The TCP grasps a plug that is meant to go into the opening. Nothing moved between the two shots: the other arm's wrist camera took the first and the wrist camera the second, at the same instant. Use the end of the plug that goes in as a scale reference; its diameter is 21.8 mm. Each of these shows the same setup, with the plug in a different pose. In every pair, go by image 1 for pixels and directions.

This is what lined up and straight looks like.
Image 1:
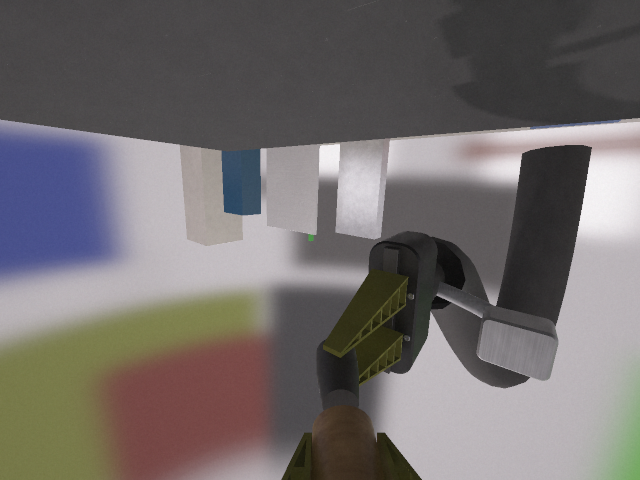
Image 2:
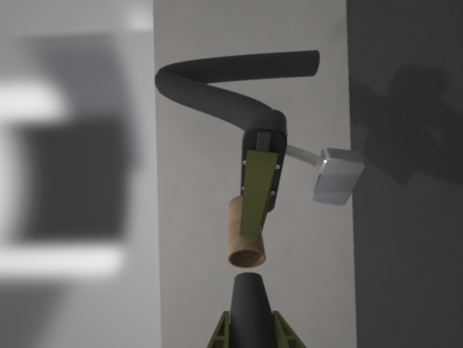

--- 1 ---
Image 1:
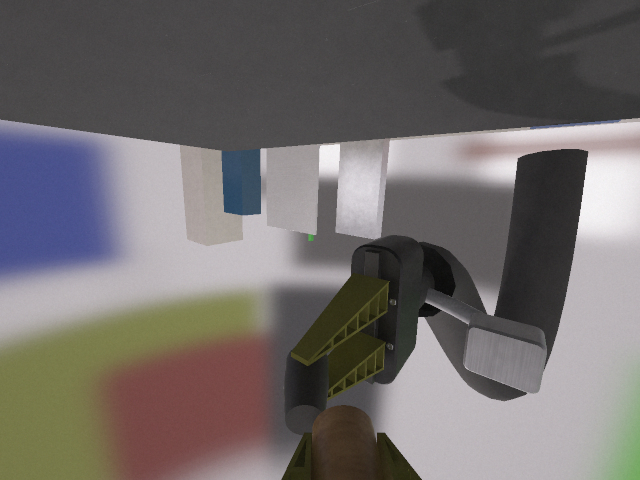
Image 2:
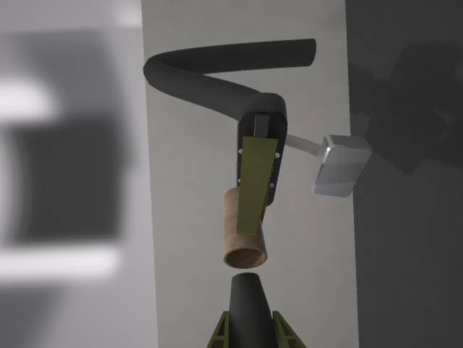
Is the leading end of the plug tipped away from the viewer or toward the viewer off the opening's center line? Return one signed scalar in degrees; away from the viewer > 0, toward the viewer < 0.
2

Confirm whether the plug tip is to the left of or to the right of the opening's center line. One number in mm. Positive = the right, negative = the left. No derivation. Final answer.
-15.6

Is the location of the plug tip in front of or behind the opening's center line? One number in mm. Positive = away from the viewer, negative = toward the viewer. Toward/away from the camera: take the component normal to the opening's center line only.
-0.5
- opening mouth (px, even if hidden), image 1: (342, 429)

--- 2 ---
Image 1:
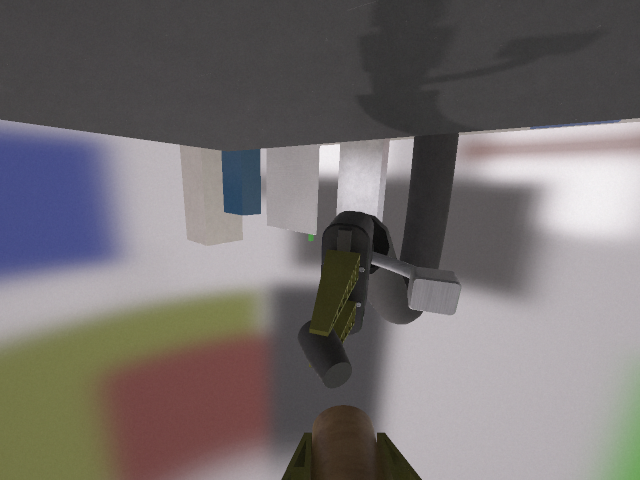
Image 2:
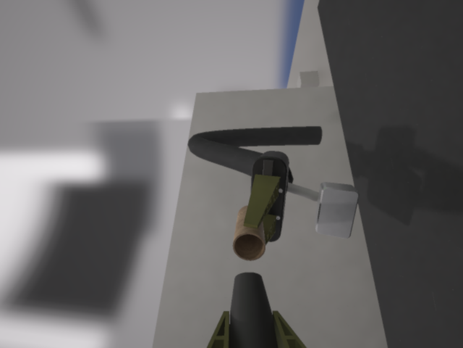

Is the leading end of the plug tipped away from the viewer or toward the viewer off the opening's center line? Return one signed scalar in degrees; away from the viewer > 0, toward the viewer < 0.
9

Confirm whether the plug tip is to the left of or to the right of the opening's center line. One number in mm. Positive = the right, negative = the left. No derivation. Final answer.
0.1

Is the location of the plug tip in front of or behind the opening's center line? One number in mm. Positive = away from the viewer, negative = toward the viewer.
-0.1
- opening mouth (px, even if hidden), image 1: (342, 429)
